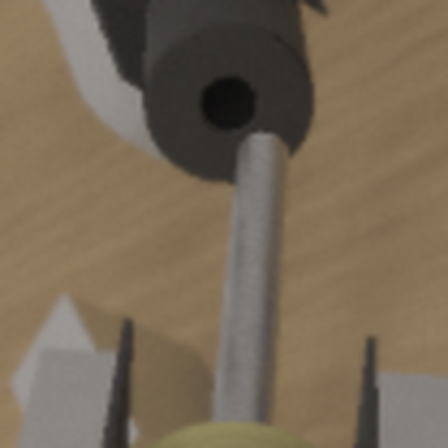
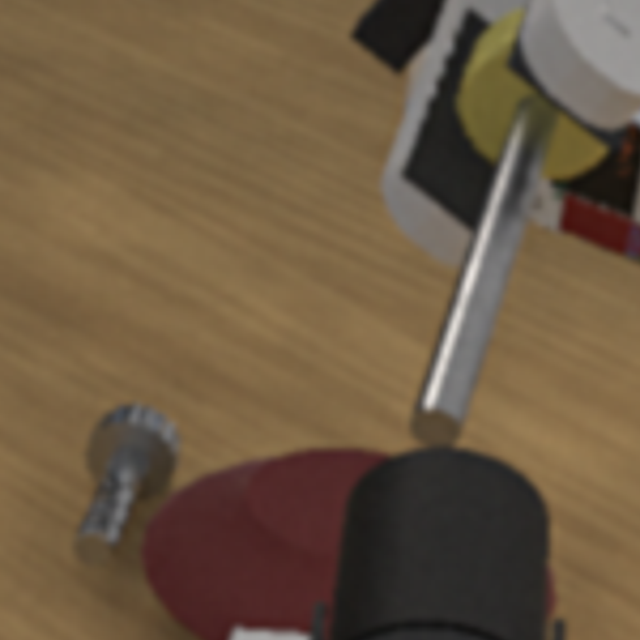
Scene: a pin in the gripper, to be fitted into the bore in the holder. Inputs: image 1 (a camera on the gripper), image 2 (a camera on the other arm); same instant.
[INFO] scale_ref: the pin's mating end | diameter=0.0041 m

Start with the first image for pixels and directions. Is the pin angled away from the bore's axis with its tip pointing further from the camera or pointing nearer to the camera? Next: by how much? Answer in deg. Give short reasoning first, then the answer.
If it were straight, the pin would be seen about 21° from end-on
It's seen about 28° from end-on
Its tail end leans 28 - 21 = 7° further from the camera, so its tip points nearer to the camera
Final answer: 7° nearer
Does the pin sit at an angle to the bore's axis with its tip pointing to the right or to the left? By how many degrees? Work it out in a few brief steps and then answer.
Tip at (262, 155)
30 mm back along its center line: (247, 364)
If it were straight, that would be at (277, 313)
The difference has a component of 34.3 px to the left
At about 14.74 px/mm, that's 34.3 / 14.74 = 2.3 mm
Its tail end leans asin(2.3 / 30) = 4° that way, so its tip points to the right
Final answer: 4° right
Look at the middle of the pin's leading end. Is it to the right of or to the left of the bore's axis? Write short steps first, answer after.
Tip at (262, 155), bore at (229, 105)
Gap along the axis ≈ 11.8 mm
Pushed straight in, it lands at (258, 106)
Its miss has a component of 28.9 px to the right
Scale that way ≈ 11.73 px/mm
Offset = 28.9 / 11.73 = 2.5 mm
Final answer: right
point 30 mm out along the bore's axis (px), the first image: (237, 243)
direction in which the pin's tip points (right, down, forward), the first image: [0.05, -0.54, 0.84]
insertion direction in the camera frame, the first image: [-0.02, -0.42, 0.91]
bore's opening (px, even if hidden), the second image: (447, 519)
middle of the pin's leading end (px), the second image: (435, 428)
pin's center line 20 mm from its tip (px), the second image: (483, 278)
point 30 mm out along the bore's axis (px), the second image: (466, 264)
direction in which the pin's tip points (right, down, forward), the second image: [-0.20, 0.64, -0.74]
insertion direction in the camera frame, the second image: [-0.05, 0.68, -0.73]
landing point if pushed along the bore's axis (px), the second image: (425, 537)
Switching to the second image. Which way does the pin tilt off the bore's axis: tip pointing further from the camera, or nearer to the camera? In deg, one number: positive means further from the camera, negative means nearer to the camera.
-1
